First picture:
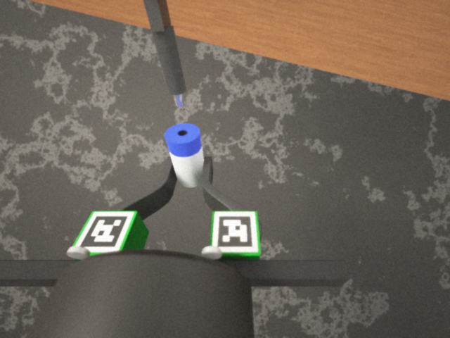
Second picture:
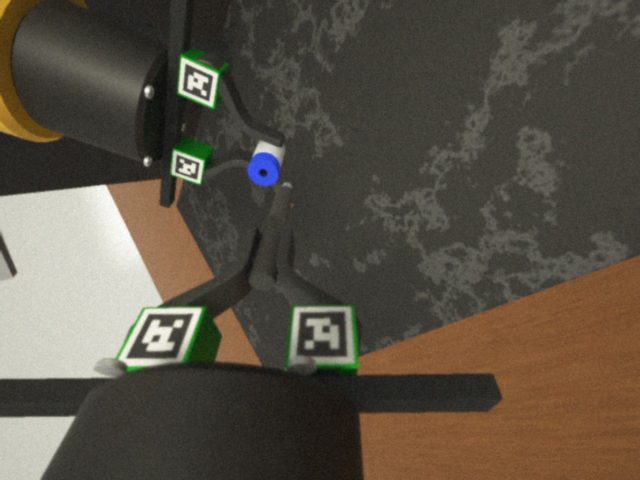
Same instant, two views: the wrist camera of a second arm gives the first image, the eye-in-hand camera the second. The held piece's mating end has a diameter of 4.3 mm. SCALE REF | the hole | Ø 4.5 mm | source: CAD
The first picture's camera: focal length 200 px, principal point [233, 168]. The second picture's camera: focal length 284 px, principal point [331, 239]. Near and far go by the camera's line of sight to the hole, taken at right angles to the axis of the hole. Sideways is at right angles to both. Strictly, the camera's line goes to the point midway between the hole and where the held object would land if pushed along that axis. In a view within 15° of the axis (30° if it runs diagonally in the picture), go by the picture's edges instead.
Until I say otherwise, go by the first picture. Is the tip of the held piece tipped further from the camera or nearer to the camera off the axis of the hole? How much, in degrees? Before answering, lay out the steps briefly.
If it were straight, the held piece would be seen about 64° from end-on
It's seen about 63° from end-on
Its tail end leans 64 - 63 = 1° nearer to the camera, so its tip points further from the camera
Answer: further, 1°
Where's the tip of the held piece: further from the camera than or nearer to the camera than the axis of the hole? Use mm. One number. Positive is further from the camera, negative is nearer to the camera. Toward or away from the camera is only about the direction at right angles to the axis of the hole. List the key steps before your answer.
The first picture: tip at [180, 104], hole at [182, 132]
The second picture: tip at [287, 186], hole at [263, 172]
Let g be the gap along the axis, d the offset away from the first picture's camera, and s the offset to the right in the first picture
s ≈ 1.8 mm
In the first picture it looks 12.7 mm out along the axis: 0.83 g + 0.55 d - 0.01 s = 12.7
In the second picture it looks 12.8 mm across the axis (right is positive): 0.95 d + 0.3 s = 12.8
Solving: g = 6.8 mm, d = 12.9 mm
Answer: 12.9
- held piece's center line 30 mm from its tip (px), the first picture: [161, 27]
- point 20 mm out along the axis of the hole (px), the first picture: [172, 88]
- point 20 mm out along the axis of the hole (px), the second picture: [255, 195]
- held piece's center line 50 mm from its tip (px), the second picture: [269, 255]
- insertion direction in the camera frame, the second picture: [0.00, -0.67, 0.74]
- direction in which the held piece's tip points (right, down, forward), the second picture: [0.01, -0.64, 0.77]
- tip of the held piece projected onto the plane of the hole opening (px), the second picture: [288, 179]
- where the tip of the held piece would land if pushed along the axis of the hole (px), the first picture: [183, 117]
